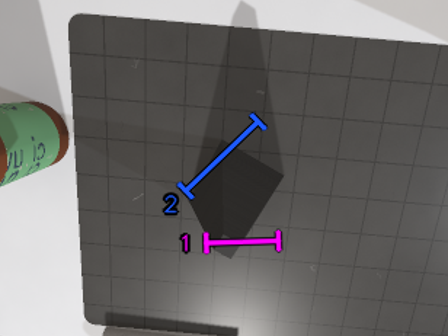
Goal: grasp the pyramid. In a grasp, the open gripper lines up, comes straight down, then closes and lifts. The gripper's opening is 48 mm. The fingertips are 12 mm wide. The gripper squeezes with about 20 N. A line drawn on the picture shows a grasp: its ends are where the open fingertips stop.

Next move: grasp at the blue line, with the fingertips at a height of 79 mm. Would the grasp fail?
Yes
